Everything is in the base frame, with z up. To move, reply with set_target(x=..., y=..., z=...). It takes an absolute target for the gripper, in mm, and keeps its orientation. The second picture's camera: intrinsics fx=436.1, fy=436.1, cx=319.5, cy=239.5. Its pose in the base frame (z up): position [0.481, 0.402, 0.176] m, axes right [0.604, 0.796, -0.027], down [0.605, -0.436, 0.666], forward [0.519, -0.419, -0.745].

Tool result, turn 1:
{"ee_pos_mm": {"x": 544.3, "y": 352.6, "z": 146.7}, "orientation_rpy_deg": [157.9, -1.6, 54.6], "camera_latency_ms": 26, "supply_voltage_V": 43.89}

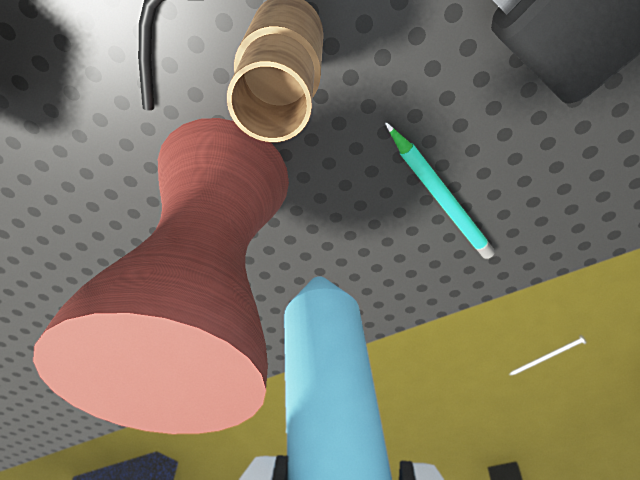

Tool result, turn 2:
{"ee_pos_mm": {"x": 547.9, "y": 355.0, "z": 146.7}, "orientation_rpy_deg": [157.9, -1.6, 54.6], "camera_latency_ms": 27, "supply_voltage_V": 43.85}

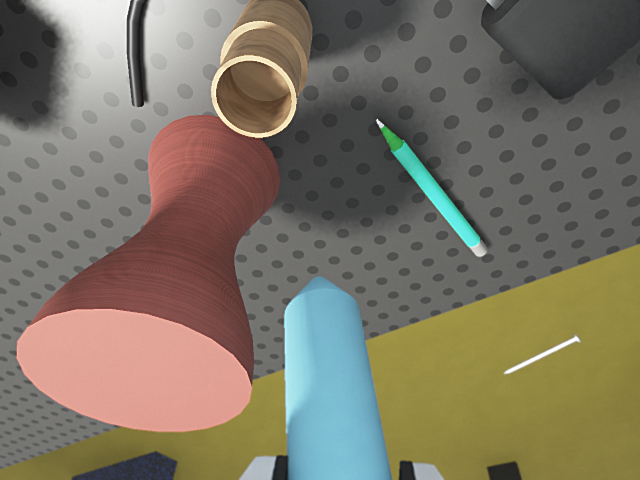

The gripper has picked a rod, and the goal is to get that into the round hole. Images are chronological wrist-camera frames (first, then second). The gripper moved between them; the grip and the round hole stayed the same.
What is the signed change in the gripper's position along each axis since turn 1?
{"x": 3.6, "y": 2.4, "z": 0.0}
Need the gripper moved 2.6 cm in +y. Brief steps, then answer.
Now at {"x": 547.9, "y": 355.0, "z": 146.7}
Move by {"x": 0.0, "y": 26.0, "z": 0.0}
x: 547.9 + 0.0 = 547.9
y: 355.0 + 26.0 = 381.0
z: 146.7 + 0.0 = 146.7
Final answer: set_target(x=547.9, y=381.0, z=146.7)
